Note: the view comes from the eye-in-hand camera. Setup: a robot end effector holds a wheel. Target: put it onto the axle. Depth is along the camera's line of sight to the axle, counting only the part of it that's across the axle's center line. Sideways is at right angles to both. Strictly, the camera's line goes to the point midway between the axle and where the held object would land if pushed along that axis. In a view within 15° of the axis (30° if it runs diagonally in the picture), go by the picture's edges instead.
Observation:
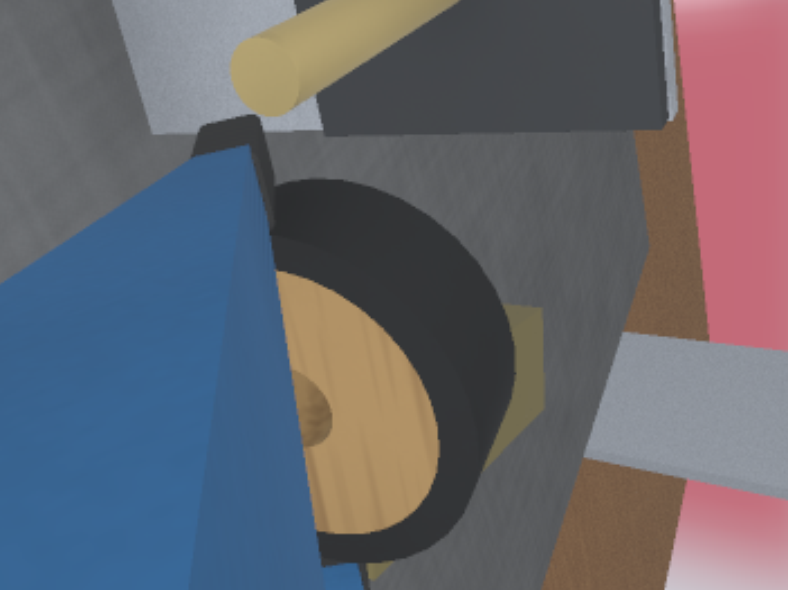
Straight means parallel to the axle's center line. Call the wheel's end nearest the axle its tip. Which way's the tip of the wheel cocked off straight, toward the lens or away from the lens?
Away

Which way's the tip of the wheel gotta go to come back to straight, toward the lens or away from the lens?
Toward

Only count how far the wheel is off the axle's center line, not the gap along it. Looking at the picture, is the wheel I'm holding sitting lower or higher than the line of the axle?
lower
